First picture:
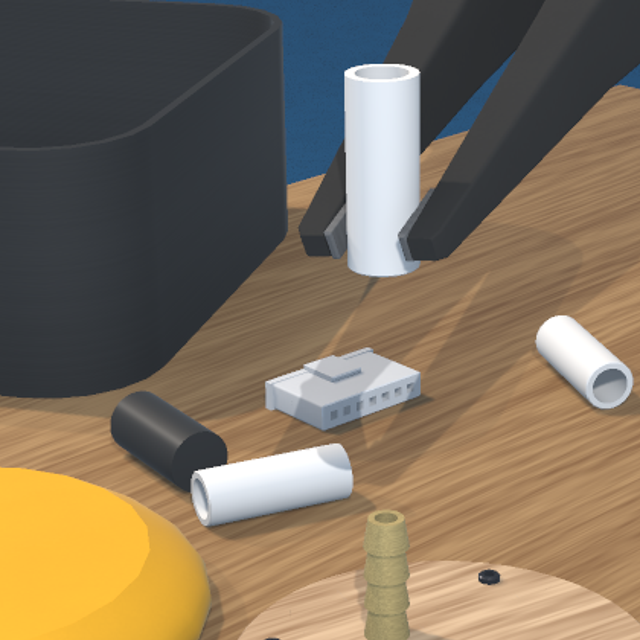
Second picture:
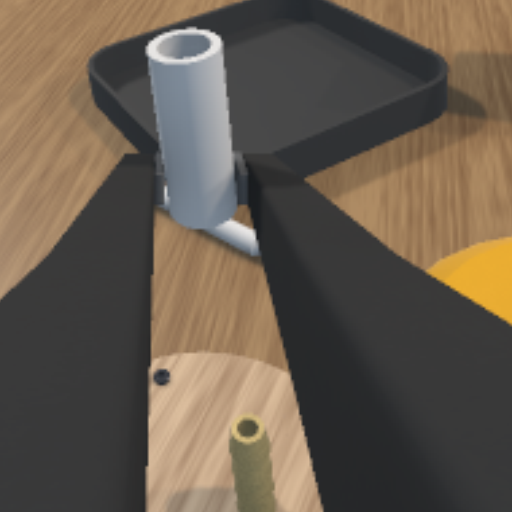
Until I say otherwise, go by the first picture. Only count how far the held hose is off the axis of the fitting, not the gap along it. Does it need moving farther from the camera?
Yes.
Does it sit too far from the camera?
No.
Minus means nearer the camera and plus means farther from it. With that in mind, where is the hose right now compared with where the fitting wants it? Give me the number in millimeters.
-7.3 mm
